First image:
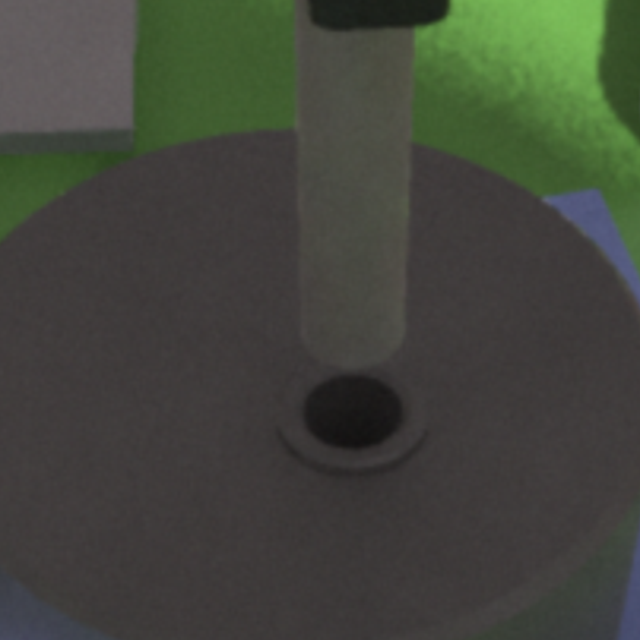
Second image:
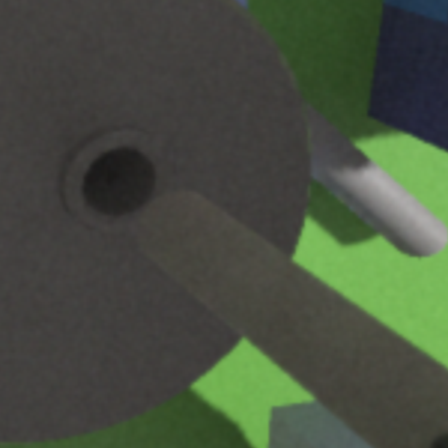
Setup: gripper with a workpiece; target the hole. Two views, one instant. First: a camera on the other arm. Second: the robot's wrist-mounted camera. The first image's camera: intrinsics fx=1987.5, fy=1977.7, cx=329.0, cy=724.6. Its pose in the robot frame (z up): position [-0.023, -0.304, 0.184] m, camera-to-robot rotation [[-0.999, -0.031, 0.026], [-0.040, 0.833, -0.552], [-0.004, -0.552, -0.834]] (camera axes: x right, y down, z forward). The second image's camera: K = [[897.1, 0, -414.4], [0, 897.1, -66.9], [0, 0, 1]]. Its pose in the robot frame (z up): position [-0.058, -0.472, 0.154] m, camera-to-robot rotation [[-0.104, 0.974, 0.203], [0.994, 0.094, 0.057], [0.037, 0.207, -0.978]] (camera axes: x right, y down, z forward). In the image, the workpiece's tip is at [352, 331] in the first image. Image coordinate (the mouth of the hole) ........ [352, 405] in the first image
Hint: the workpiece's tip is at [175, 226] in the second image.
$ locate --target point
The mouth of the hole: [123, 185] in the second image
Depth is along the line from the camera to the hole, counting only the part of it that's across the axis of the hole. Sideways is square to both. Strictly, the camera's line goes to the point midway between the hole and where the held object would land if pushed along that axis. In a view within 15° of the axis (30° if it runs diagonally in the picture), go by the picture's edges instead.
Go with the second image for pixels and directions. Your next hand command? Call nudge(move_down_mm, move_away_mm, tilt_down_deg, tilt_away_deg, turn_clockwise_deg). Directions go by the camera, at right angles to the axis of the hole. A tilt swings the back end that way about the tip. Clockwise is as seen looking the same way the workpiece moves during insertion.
nudge(-0.1, -0.1, 0, 0, 0)
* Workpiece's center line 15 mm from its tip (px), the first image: [353, 171]
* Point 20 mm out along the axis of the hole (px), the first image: [354, 205]
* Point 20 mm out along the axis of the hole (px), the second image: [275, 302]
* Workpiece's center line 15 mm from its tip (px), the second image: [304, 326]
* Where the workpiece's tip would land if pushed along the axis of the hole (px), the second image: [123, 186]
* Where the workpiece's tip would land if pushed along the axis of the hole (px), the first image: [351, 406]
